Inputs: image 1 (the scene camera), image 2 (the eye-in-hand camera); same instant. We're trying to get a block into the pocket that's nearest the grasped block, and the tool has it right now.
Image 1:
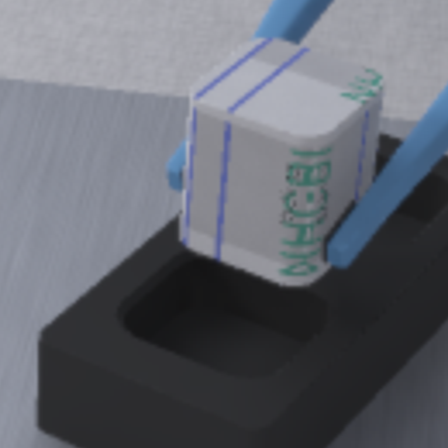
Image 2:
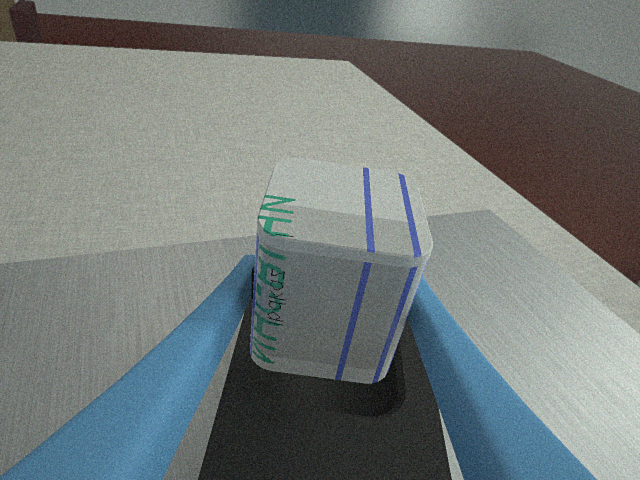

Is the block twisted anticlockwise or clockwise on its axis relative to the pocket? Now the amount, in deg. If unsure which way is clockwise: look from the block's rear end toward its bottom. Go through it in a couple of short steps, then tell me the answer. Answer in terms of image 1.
Across its bottom, its midline runs from (208, 208) to (340, 257)
Matched to the pocket, that would run from (208, 208) to (340, 257)
So it's rolled about 0°
=> 0°

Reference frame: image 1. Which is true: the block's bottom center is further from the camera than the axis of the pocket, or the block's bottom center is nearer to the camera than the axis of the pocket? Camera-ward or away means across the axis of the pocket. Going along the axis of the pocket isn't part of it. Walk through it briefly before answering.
Image 1: bottom at (273, 232), pocket at (228, 309)
Image 2: bottom at (321, 323), pocket at (332, 349)
Let g be the gap along the axis, d the offset away from image 1's camera, and s the offset to the right in image 1
s ≈ 9.4 mm
In image 1 it looks 20.2 mm out along the axis: 0.82 g + 0.58 d - 0.01 s = 20.2
In image 2 it looks 6.3 mm out along the axis: 0.65 g - 0.62 d - 0.44 s = 6.3
Solving: g = 21.0 mm, d = 5.2 mm
=> Further

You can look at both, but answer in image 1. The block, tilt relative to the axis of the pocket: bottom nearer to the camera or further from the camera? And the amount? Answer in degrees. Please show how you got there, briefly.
Bottom at (273, 232)
30 mm back along its center line: (283, 130)
If it were straight, that would be at (283, 130)
The difference has a component of 0.0 px further from the camera
At about 2.12 px/mm, that's 0.0 / 2.12 = 0.0 mm
Its rear end leans asin(0.0 / 30) = 0° that way
=> 0°

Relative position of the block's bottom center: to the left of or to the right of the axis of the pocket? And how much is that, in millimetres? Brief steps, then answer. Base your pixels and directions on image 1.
Bottom at (273, 232), pocket at (228, 309)
Gap along the axis ≈ 21.1 mm
Pushed straight in, it lands at (266, 301)
Its miss has a component of 37.1 px to the right
Scale that way ≈ 3.94 px/mm
Offset = 37.1 / 3.94 = 9.4 mm
=> 9.4 mm right
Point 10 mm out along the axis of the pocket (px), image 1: (231, 277)
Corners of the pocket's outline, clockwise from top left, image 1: (108, 321), (199, 242), (346, 299), (260, 383)
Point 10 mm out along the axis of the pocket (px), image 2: (336, 329)
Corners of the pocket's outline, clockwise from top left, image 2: (276, 295), (391, 311), (402, 416), (256, 397)
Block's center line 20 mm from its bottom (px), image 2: (332, 272)
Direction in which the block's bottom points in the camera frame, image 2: [-0.13, 0.80, 0.58]
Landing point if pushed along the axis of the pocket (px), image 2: (313, 368)

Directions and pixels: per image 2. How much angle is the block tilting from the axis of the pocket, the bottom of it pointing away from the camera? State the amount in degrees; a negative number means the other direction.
0
